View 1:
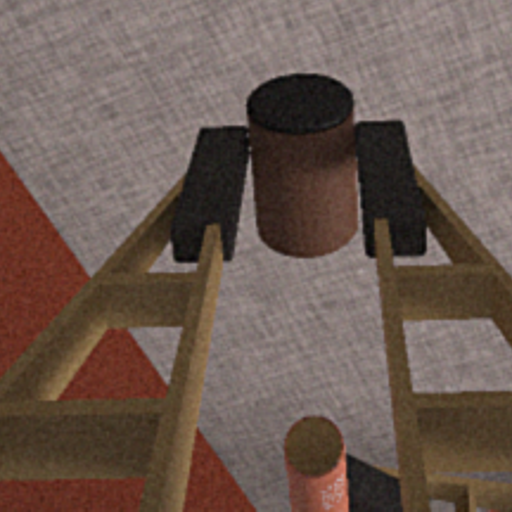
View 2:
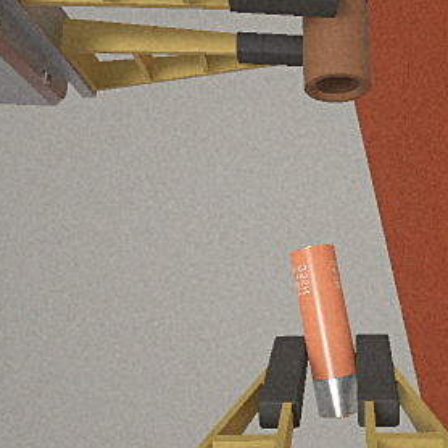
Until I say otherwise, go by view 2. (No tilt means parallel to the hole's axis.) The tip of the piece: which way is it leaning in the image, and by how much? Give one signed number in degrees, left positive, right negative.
9°

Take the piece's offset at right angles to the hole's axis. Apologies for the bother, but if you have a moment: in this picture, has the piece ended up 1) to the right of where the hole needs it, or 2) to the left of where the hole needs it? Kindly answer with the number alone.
2
